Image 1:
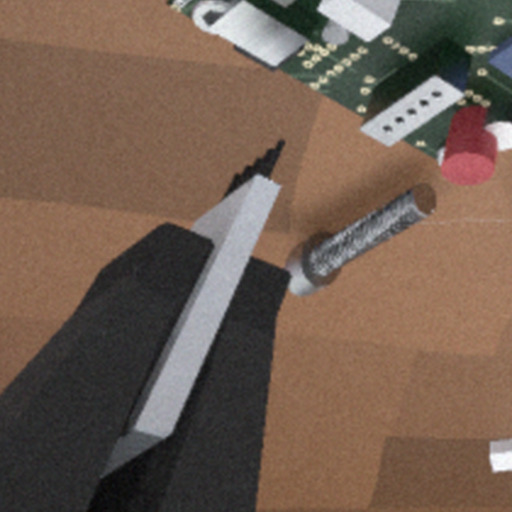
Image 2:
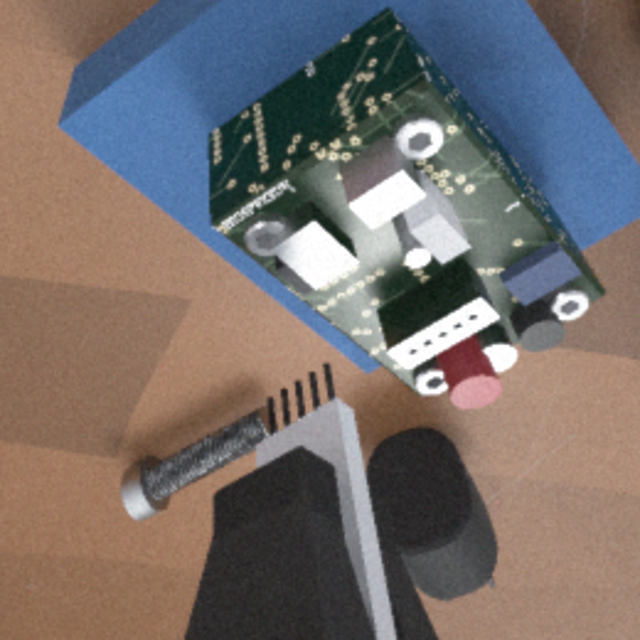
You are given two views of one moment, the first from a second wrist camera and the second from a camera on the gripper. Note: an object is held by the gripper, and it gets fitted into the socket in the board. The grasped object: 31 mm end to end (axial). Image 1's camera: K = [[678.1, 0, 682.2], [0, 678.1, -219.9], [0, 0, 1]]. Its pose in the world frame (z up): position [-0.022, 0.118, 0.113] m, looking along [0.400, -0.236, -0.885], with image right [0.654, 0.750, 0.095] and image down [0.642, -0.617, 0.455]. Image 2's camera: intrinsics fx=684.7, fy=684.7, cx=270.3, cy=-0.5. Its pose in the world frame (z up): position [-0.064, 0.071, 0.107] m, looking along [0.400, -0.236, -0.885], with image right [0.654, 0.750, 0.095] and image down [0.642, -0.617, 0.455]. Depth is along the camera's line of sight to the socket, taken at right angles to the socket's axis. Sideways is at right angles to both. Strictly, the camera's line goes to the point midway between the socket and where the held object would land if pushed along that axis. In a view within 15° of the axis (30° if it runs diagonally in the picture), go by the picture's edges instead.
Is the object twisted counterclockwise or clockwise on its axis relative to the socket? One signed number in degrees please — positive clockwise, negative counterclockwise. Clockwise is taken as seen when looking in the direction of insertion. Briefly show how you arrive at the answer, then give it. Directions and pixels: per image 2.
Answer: Across its tip, its midline runs from [267, 400] to [329, 363]
Matched to the socket, that would run from [266, 399] to [330, 363]
So it's rolled about 2° counterclockwise
Final answer: -2
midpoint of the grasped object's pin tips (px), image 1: [259, 158]
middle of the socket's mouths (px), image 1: [411, 112]
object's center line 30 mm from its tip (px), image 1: [120, 441]
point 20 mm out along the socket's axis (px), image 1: [367, 264]
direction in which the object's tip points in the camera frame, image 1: [-0.08, -0.46, 0.88]
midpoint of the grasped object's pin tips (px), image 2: [298, 382]
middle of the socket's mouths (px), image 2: [442, 334]
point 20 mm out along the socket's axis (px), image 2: [497, 488]
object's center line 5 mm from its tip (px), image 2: [302, 418]
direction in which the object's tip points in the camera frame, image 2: [-0.08, -0.46, 0.88]
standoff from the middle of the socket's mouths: 2.2 mm
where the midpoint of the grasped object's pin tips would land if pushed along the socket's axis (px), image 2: [296, 367]
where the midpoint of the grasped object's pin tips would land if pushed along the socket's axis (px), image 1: [266, 144]
